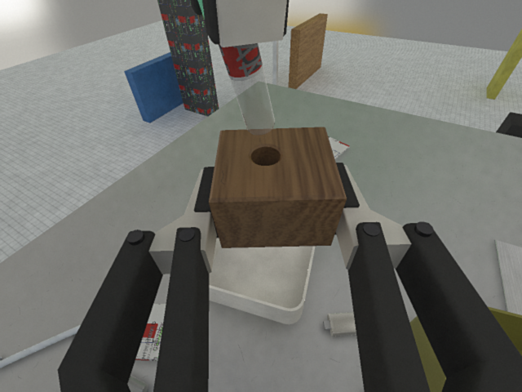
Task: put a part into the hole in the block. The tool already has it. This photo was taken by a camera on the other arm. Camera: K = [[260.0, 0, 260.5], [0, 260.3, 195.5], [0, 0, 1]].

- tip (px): (261, 126)
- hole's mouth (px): (265, 154)
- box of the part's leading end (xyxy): [248, 118, 274, 135]
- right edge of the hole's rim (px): (280, 153)
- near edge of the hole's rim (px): (266, 164)
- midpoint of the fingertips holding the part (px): (234, 20)
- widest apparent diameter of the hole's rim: 30 px
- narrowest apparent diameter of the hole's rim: 19 px
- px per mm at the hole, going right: 3.0
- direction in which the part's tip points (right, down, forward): [0.22, 0.59, 0.78]
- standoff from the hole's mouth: 8.1 mm
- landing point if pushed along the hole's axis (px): (262, 146)
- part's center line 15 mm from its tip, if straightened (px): (259, 80)
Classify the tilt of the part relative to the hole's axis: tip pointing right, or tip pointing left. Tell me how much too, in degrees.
11° right
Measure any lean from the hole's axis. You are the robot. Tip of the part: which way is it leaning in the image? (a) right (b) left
a
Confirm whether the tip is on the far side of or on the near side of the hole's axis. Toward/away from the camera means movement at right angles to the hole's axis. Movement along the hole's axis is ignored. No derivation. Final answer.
far side
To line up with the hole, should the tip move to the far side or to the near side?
near side
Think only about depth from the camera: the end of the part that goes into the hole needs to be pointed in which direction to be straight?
Toward the camera
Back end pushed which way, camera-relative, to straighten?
Away from the camera.
